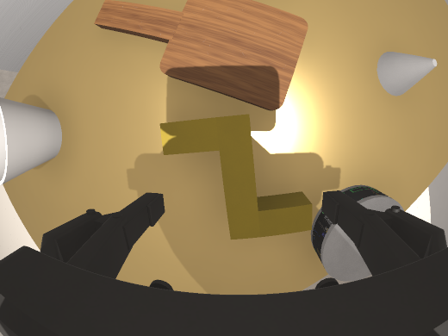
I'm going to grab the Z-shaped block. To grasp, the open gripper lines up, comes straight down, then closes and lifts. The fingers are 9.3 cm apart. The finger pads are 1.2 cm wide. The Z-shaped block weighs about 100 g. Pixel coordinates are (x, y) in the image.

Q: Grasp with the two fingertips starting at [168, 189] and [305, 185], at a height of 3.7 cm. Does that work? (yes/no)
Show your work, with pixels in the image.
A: Way in: clear.
Between the pads: nothing. They close 0.8 cm short of it.
Answer: no
